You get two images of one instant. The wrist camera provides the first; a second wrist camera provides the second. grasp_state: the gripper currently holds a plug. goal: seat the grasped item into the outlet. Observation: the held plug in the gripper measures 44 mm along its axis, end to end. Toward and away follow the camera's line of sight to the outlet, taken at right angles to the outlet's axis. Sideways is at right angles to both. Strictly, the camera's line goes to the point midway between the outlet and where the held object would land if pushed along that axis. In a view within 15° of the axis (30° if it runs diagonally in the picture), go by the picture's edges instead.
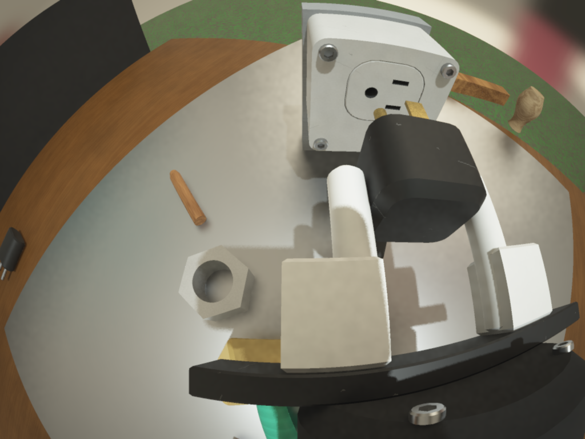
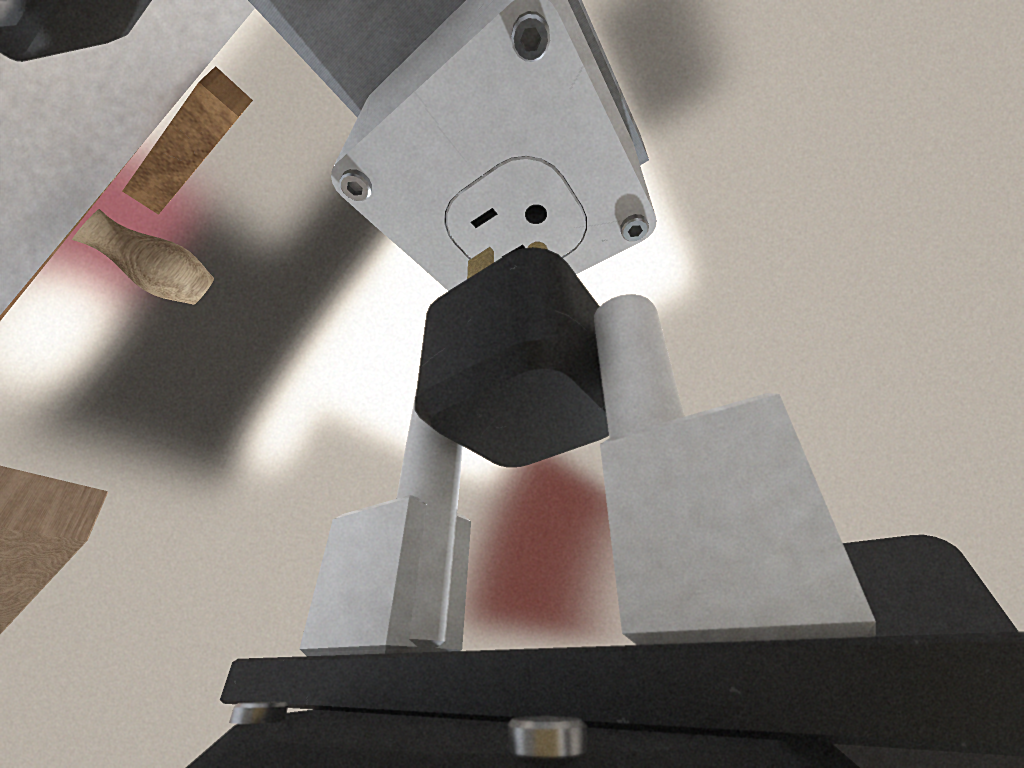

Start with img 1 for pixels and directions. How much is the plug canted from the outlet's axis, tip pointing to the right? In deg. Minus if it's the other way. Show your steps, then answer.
Tip at (394, 114)
30 mm back along its center line: (414, 180)
If it were straight, that would be at (420, 181)
The difference has a component of 5.1 px to the left
At about 3.33 px/mm, that's 5.1 / 3.33 = 1.5 mm
Its back end leans asin(1.5 / 30) = 3° that way, so its tip points to the right
So: +3

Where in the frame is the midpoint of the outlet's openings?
(385, 94)

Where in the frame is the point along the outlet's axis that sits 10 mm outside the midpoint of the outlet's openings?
(392, 109)

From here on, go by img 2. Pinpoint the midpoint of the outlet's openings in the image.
(516, 226)

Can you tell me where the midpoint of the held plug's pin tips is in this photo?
(515, 262)

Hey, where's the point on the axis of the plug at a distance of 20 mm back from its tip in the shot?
(519, 324)

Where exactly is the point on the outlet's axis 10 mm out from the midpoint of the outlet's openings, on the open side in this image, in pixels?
(515, 252)

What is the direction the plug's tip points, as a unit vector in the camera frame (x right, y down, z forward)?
[-0.05, -0.79, 0.61]

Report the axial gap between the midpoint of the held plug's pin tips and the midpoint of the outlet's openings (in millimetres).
13.3

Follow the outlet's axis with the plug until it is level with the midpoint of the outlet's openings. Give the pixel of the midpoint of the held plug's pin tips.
(516, 227)

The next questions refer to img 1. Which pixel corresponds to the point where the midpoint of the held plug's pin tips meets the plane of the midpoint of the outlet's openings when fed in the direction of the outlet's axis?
(385, 93)

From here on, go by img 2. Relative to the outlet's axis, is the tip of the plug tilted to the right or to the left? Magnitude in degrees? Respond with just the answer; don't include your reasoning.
3 degrees left

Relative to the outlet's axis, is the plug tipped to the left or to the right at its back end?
Right
